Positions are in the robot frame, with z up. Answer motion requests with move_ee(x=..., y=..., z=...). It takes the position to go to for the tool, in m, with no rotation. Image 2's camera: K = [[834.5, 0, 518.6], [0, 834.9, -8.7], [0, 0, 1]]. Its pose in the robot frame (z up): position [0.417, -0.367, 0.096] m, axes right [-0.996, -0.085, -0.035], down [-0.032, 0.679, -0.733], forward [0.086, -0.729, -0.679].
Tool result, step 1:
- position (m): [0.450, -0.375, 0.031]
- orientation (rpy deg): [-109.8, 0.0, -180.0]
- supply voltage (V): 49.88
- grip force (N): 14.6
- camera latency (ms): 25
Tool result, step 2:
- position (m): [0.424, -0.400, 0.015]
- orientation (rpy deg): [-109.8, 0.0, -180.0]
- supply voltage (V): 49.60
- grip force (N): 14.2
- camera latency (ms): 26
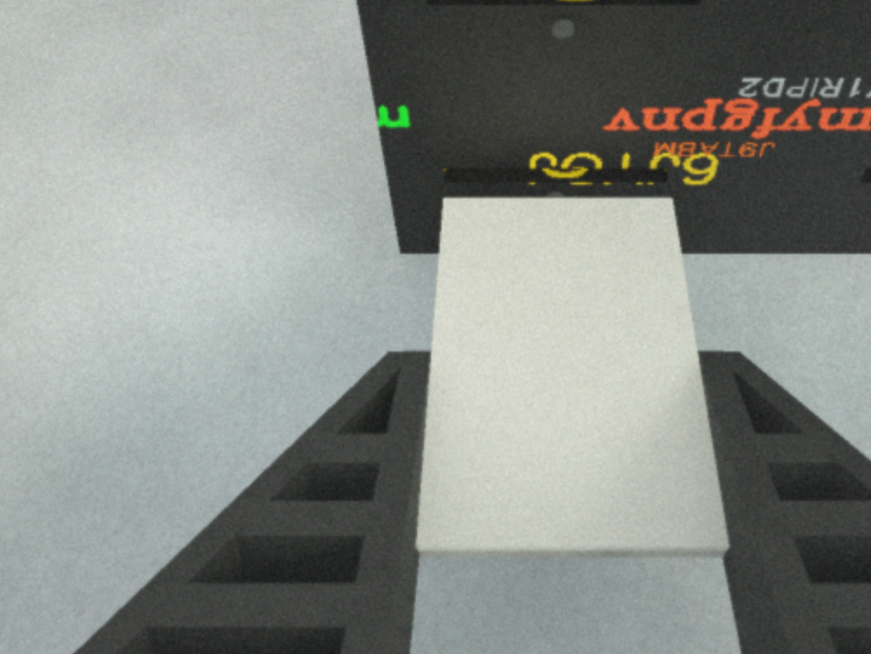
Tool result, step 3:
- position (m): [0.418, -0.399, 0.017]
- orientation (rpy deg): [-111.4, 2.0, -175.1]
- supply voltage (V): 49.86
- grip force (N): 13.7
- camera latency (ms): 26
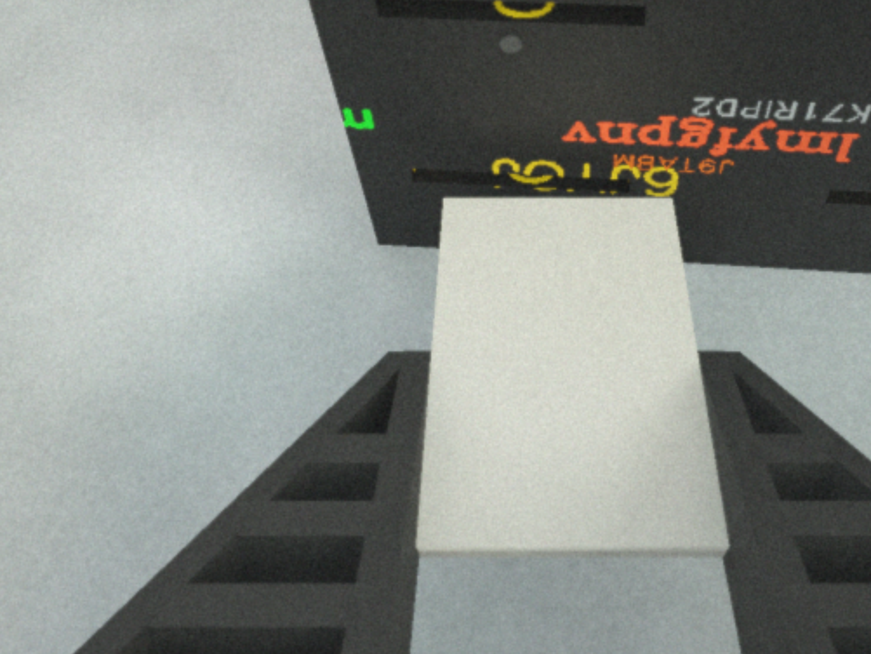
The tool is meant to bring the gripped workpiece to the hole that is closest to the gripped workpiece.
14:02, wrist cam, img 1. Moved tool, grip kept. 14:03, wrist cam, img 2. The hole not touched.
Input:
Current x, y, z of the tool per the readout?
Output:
[0.418, -0.399, 0.017]
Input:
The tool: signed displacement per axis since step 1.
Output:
[-0.032, -0.024, -0.014]
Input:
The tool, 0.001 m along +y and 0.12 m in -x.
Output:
move_ee(x=0.298, y=-0.398, z=0.017)
